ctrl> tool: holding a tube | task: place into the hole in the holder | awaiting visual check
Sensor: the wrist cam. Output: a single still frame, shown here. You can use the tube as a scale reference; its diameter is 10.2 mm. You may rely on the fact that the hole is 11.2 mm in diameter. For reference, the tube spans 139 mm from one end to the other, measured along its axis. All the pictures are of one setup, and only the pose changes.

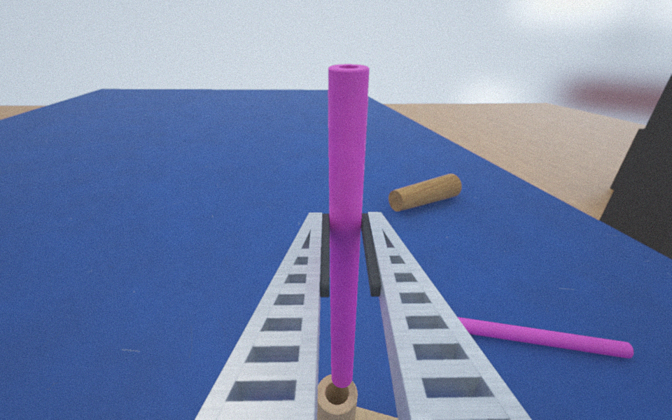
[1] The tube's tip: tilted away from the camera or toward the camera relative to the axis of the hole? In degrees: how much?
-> Away, 5°

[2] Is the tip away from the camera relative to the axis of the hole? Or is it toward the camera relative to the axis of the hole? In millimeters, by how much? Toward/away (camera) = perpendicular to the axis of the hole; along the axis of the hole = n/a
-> Away, 6 mm

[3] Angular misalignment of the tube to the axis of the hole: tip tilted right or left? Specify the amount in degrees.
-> Right, 1°
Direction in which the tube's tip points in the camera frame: [0.00, 0.84, 0.55]

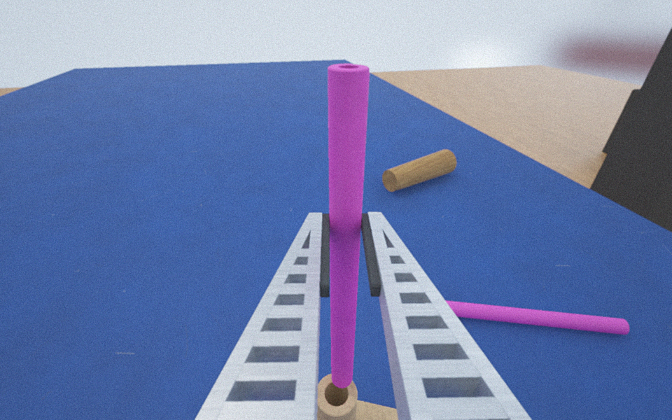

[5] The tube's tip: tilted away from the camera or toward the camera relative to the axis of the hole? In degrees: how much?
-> 0°

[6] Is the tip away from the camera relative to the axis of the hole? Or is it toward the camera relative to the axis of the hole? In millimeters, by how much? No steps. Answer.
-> Away, 7 mm

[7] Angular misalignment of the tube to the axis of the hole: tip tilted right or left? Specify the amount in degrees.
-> 0°
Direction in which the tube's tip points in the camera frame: [0.00, 0.84, 0.55]

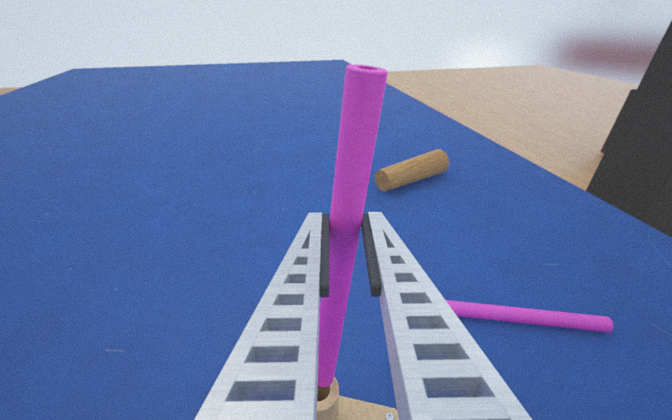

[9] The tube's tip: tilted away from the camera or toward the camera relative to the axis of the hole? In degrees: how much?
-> Away, 1°

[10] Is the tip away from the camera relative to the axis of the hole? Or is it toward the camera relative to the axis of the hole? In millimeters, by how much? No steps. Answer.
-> Away, 5 mm

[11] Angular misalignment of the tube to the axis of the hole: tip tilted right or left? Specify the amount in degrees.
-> Left, 6°
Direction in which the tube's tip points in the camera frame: [-0.10, 0.83, 0.55]

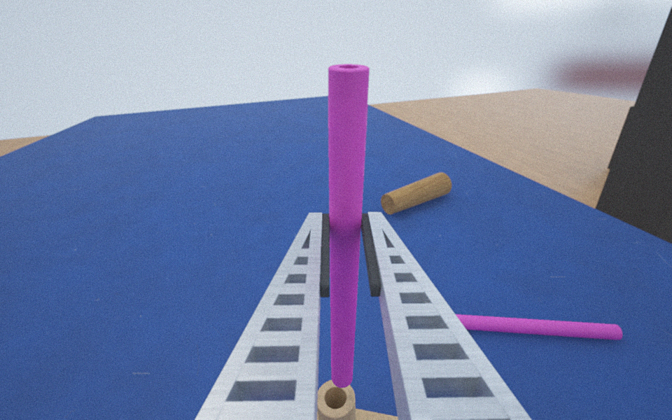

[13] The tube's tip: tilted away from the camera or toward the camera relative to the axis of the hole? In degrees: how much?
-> Away, 6°

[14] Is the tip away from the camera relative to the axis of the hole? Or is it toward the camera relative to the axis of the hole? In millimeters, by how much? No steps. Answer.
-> Away, 1 mm

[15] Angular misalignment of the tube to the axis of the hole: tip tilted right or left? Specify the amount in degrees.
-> Left, 3°
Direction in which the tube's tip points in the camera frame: [0.00, 0.84, 0.55]
